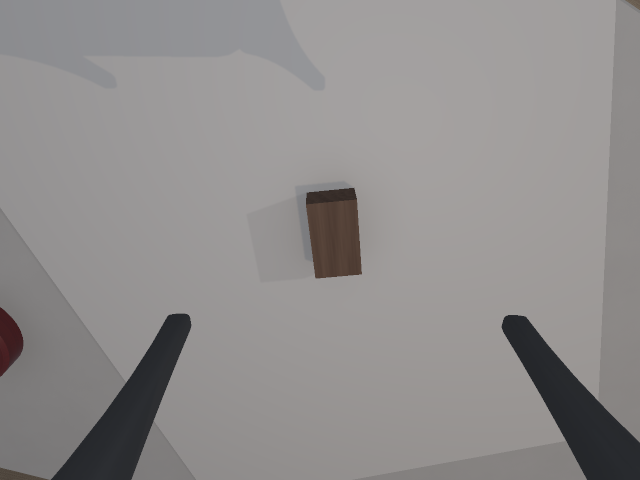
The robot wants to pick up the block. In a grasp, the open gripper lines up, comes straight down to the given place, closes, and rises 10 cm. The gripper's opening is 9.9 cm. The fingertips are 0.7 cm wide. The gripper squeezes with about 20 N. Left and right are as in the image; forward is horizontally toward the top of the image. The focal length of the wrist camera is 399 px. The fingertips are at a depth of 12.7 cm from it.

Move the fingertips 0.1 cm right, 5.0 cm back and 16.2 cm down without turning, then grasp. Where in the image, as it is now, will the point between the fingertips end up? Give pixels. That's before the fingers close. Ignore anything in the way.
(331, 233)

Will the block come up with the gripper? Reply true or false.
true

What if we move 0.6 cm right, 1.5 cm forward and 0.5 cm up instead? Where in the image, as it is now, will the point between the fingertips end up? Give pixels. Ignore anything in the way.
(370, 292)

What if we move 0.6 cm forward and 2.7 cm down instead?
(342, 260)
